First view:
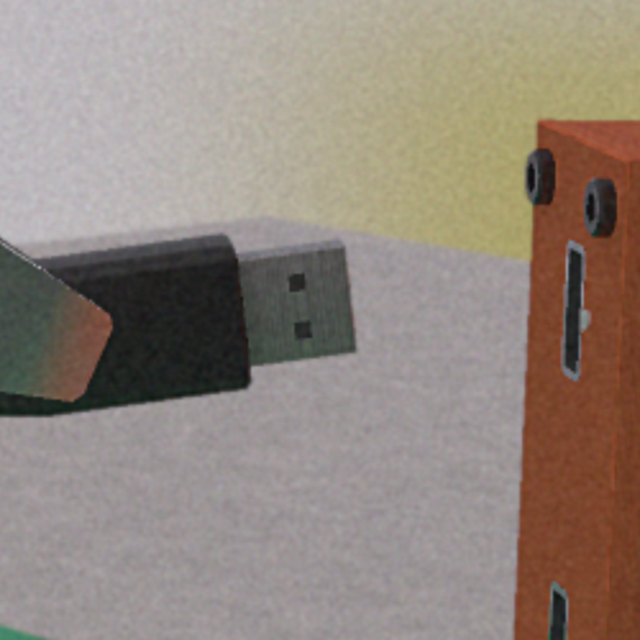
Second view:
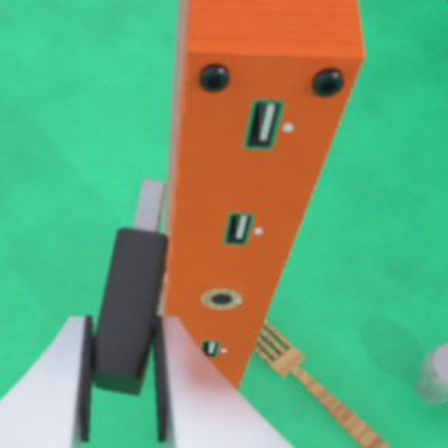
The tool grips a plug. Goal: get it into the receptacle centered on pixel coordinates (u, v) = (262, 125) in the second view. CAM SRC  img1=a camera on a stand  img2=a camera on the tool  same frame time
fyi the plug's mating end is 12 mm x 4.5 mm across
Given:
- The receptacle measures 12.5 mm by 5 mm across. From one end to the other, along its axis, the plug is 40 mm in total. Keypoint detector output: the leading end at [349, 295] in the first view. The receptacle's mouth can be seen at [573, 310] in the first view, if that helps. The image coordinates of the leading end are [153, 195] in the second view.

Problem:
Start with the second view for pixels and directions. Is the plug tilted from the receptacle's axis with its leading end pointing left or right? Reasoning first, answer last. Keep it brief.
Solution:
Leading end at [153, 195]
30 mm back along its center line: [126, 331]
If it were straight, that would be at [143, 324]
The difference has a component of 19.7 px left
At about 5.31 px/mm, that's 19.7 / 5.31 = 3.7 mm
Its rear end leans asin(3.7 / 30) = 7° that way, so its leading end points right
Answer: right
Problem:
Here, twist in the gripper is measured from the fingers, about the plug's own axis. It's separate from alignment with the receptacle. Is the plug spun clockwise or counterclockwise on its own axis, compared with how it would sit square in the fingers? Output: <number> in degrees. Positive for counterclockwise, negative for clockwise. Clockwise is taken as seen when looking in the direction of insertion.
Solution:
1
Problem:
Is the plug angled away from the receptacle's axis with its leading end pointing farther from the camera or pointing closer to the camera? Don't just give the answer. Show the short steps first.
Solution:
If it were straight, the plug would be seen about 50° from end-on
It's seen about 59° from end-on
Its rear end leans 59 - 50 = 9° farther from the camera, so its leading end points closer to the camera
Answer: closer
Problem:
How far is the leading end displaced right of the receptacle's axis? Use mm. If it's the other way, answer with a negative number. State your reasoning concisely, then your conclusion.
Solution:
Leading end at [153, 195], receptacle at [262, 125]
Gap along the axis ≈ 18.6 mm
Pushed straight in, it lands at [158, 128]
Its miss has a component of 104.4 px left
Scale that way ≈ 4.67 px/mm
Offset = 104.4 / 4.67 = 22.4 mm
Answer: -22.4
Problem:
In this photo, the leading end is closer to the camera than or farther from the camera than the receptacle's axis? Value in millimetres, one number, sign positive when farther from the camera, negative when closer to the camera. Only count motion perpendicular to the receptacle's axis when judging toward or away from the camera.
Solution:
0.2
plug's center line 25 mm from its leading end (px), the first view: [122, 326]
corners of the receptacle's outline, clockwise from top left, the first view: [569, 247], [583, 254], [577, 374], [564, 365]
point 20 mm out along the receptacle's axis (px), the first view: [386, 311]
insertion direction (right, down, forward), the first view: [0.99, -0.01, 0.16]
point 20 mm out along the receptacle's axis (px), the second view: [264, 199]
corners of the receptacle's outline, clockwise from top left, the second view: [256, 101], [280, 102], [269, 147], [246, 146]
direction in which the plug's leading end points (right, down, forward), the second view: [0.19, -0.94, 0.30]
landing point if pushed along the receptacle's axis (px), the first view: [515, 294]
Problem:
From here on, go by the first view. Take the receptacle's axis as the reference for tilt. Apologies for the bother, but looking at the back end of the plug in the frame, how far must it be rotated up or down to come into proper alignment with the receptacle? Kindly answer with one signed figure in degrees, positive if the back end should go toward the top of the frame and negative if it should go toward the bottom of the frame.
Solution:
+8°
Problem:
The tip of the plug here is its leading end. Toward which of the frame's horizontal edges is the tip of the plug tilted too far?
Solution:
Toward the top edge
